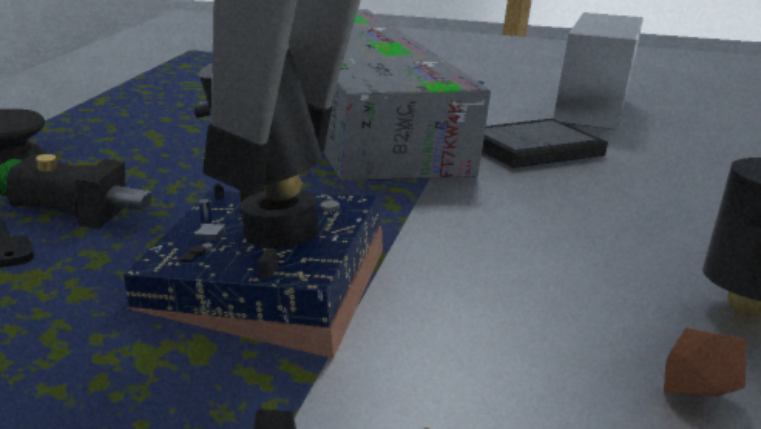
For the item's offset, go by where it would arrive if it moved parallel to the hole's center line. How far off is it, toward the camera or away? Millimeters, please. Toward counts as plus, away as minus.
+6.5 mm
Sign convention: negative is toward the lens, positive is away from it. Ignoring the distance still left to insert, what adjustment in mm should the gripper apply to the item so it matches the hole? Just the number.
6.5
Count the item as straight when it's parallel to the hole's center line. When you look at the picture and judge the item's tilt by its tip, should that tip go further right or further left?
The tip should go further left.
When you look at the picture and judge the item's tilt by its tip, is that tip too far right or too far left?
The tip is too far right.
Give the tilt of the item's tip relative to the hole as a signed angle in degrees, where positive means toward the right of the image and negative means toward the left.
+10°
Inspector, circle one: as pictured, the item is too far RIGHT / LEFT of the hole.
Right
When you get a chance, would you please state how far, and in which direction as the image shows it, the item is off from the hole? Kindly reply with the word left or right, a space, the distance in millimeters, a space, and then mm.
right 2.7 mm
